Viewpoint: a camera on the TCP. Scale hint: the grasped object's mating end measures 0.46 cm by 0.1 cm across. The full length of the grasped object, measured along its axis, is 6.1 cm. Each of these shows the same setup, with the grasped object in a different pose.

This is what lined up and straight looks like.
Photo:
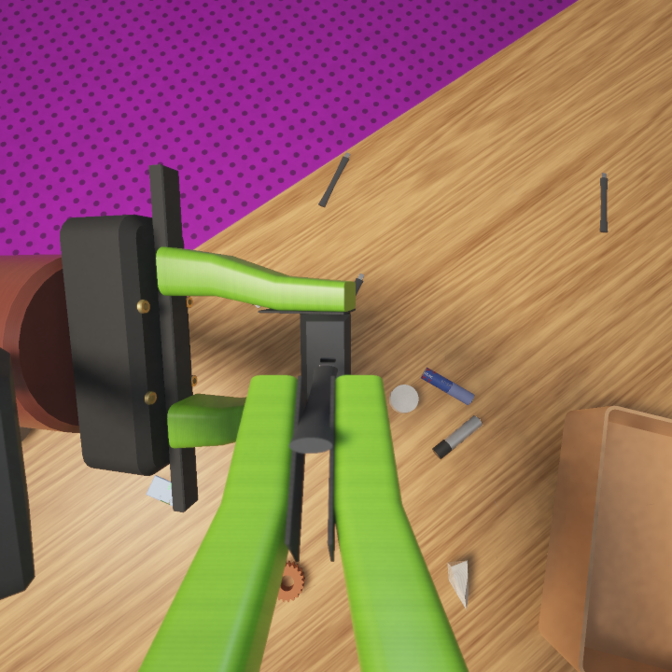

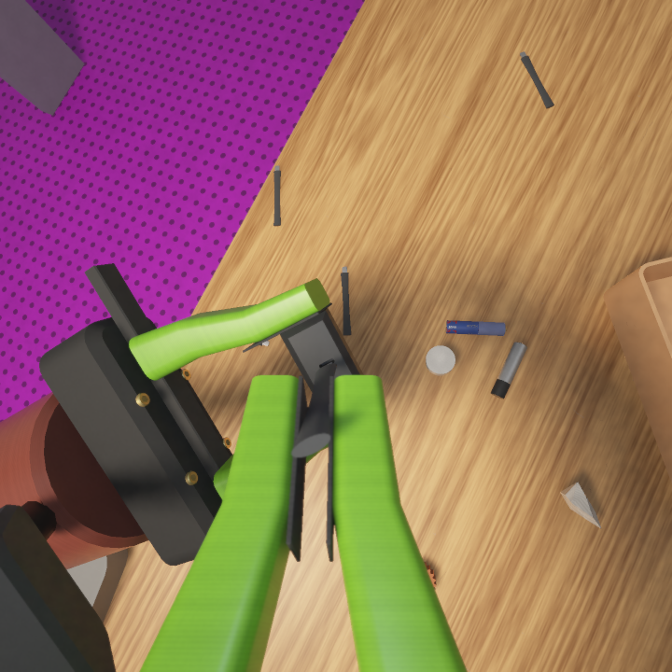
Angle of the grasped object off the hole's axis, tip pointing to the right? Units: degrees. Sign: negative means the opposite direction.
0
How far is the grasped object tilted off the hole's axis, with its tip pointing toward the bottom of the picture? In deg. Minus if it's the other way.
0
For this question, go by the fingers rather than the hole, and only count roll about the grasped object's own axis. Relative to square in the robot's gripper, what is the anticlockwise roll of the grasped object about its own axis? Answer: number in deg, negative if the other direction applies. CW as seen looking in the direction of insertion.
+28
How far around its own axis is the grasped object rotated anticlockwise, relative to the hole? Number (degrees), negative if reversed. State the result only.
0
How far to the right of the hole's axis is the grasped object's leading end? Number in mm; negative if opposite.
0
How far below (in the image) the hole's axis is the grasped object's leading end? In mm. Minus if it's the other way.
0
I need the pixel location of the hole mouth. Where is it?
[326, 363]
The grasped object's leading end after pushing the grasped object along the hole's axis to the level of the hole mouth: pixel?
[327, 363]

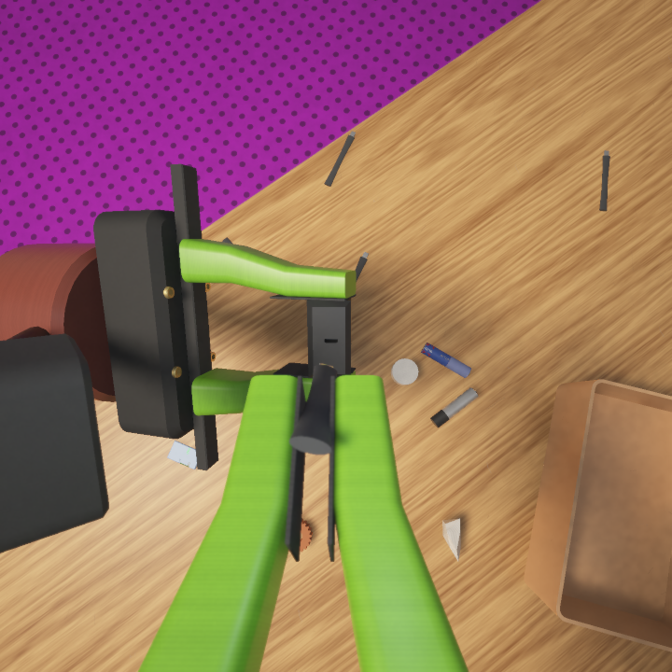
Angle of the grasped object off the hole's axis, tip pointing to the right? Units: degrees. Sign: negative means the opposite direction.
-1
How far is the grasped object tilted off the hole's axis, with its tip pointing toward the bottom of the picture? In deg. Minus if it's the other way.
+4
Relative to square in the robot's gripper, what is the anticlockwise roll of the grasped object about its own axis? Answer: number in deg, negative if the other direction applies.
-15
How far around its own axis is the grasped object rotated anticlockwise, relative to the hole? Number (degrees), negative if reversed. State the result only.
-15
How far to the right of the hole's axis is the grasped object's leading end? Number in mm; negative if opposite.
0
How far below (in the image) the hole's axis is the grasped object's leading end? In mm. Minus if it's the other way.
+1
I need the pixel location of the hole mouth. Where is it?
[331, 340]
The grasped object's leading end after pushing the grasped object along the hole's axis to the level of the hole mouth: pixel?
[331, 343]

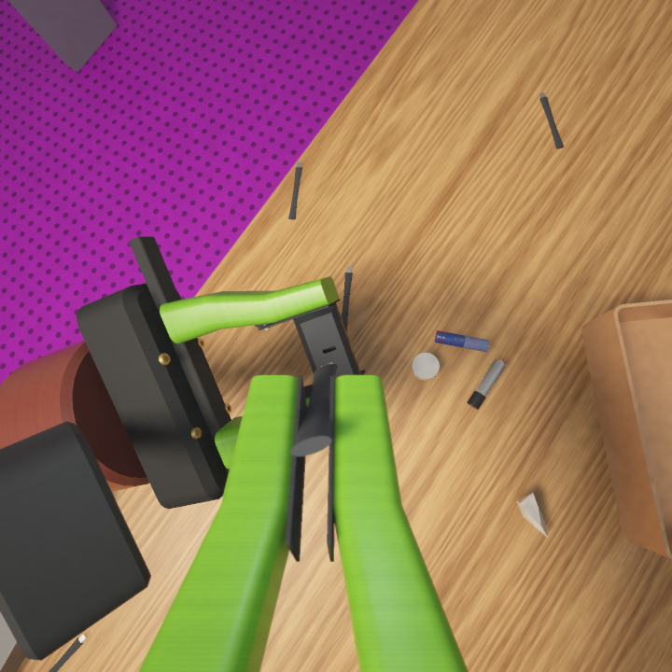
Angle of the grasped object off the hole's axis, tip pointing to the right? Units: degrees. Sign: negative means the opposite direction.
0
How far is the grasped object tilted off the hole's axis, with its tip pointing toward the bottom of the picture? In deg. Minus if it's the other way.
0
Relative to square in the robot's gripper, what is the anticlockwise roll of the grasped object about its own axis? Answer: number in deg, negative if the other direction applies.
+19
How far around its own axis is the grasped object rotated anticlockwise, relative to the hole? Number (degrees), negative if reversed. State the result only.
0
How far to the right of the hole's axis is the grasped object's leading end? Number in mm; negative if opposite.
0
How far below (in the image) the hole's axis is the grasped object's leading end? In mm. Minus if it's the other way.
0
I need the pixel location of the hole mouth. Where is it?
[329, 349]
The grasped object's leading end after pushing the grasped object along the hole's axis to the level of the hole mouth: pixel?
[329, 349]

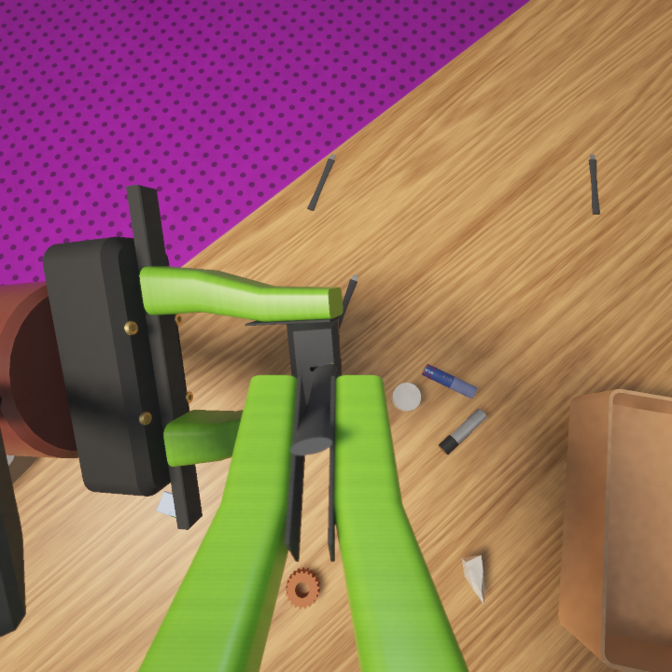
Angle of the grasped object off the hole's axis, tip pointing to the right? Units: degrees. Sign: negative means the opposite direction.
0
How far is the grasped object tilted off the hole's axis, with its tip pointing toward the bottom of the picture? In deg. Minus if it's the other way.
0
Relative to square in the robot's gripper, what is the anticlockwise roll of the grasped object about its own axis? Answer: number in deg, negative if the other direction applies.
+13
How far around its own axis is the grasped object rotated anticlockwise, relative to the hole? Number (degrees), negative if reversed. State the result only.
+9
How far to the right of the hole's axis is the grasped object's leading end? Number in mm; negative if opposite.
+3
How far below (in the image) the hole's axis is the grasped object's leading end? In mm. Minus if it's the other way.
-3
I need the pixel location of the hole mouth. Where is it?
[317, 368]
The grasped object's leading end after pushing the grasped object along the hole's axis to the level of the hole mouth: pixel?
[327, 360]

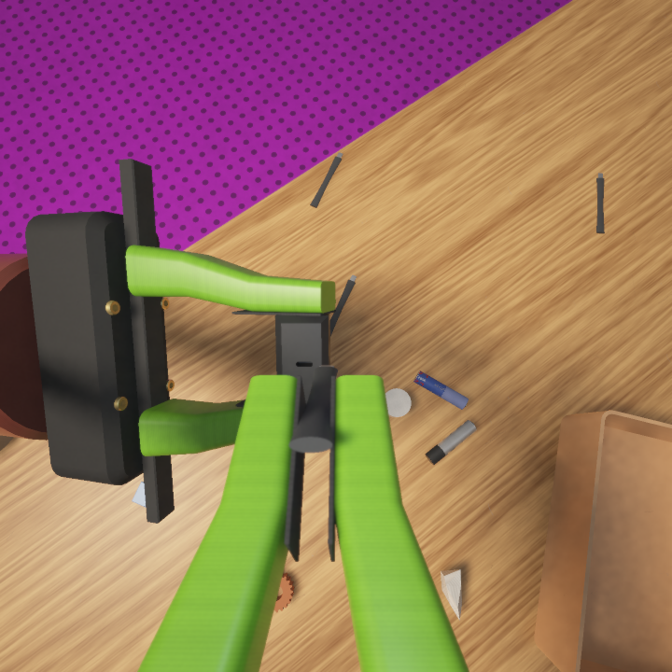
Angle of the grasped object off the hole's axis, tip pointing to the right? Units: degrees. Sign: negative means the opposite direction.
0
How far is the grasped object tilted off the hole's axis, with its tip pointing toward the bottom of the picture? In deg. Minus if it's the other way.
0
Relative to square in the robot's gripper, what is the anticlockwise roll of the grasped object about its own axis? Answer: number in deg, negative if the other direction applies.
0
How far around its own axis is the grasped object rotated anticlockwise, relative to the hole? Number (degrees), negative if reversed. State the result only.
0
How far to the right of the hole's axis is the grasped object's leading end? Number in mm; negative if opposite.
+7
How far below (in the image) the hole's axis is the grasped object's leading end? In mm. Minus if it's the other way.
+1
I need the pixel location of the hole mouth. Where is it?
[304, 364]
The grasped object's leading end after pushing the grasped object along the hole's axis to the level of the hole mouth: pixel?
[326, 365]

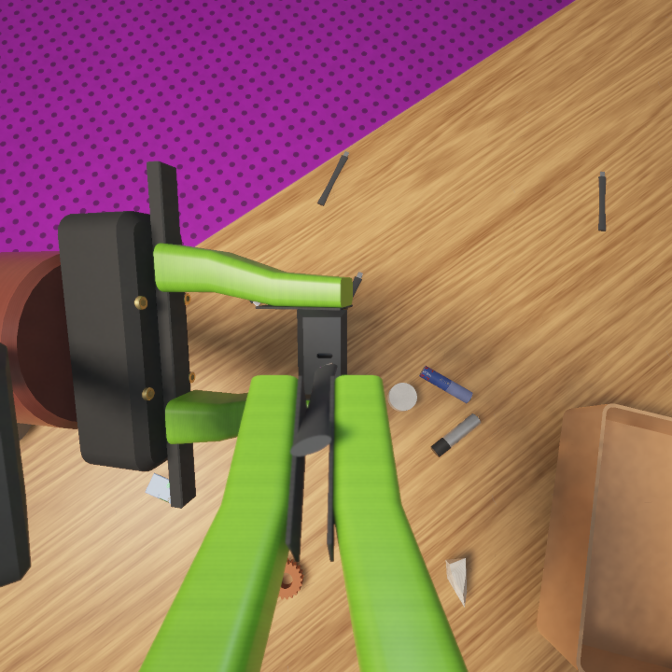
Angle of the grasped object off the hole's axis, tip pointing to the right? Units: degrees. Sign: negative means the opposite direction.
0
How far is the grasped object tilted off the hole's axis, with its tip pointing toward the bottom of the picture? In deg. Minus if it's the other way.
0
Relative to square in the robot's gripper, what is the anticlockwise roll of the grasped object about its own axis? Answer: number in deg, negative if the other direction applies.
+21
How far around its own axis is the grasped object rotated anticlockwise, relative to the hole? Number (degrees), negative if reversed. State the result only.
+21
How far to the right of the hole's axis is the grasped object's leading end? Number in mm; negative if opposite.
+1
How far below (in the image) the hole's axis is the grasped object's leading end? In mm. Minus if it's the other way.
+1
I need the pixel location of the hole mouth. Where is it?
[324, 355]
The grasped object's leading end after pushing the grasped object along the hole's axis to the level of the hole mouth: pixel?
[327, 359]

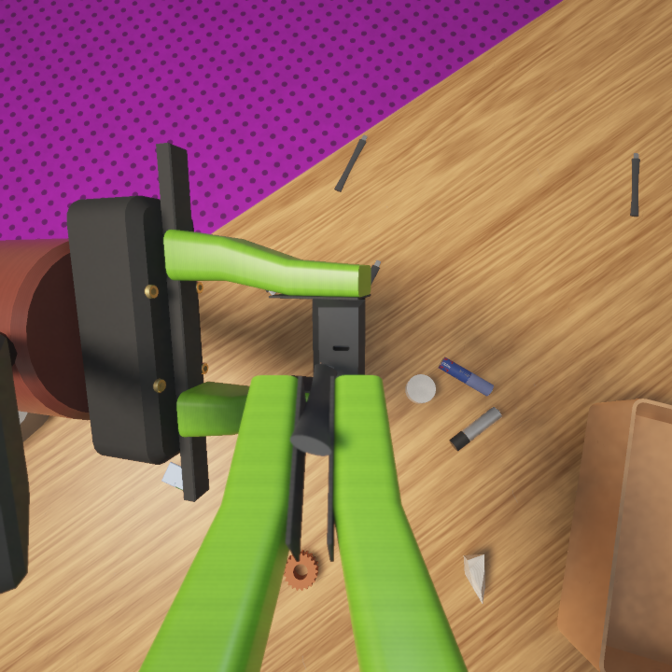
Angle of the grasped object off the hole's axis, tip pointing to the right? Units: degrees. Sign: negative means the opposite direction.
-2
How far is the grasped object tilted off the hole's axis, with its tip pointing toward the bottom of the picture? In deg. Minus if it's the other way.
+2
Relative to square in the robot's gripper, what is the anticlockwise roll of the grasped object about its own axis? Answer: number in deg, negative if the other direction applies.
-21
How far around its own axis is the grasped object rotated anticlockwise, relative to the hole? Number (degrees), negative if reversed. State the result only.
-21
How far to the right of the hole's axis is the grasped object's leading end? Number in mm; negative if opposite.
-4
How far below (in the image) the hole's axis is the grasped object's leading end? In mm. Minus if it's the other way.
+5
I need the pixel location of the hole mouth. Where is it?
[341, 348]
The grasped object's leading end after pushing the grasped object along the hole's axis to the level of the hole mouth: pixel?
[327, 363]
